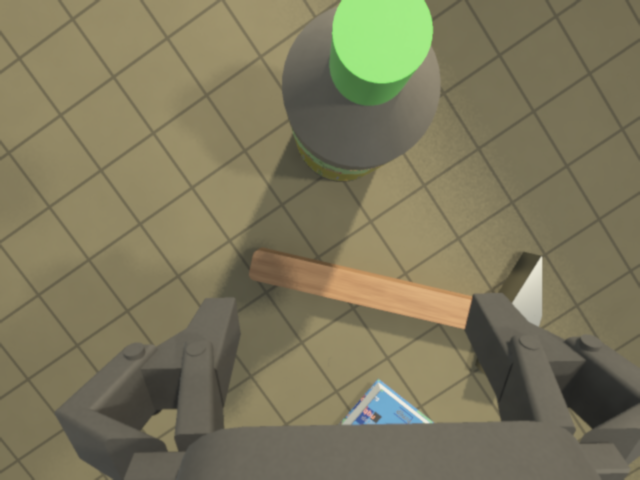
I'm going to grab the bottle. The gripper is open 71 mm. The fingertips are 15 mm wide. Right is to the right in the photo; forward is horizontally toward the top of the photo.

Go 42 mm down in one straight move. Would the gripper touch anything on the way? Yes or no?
No
